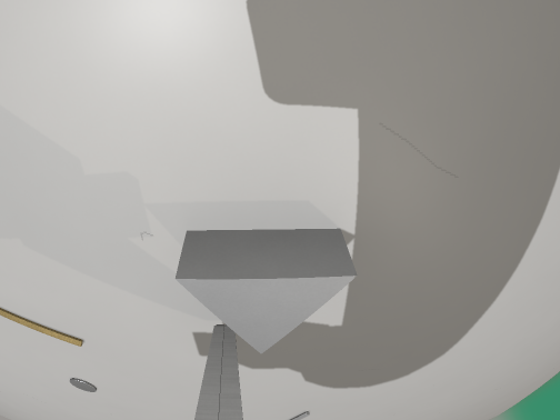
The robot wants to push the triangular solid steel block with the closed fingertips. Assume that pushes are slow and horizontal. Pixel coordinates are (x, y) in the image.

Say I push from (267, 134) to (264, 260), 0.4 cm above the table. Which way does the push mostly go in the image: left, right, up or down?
down

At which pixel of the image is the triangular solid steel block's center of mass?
(263, 284)

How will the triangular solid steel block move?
It slides along with almost no turn.
